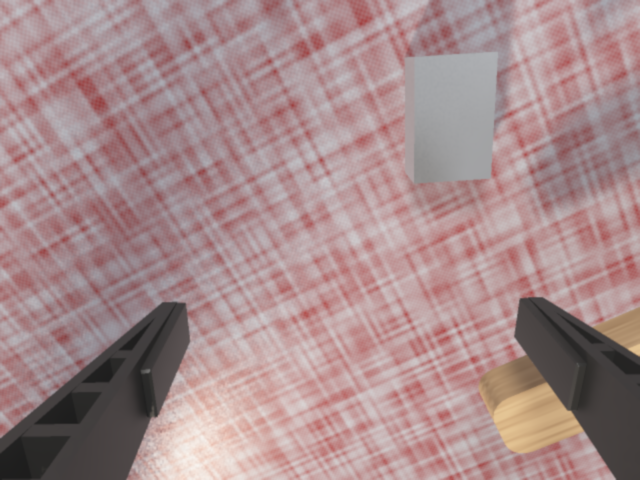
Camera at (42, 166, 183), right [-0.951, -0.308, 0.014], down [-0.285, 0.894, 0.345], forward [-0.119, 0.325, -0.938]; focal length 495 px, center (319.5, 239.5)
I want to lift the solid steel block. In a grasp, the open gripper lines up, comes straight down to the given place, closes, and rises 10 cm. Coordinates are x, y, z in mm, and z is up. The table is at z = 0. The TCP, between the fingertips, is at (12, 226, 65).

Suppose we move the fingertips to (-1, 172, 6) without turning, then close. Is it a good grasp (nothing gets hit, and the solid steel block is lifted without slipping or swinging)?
Yes.

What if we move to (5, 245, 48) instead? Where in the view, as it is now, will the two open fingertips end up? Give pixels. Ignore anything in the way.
(208, 353) and (487, 348)

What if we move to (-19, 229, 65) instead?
(296, 362) and (611, 357)
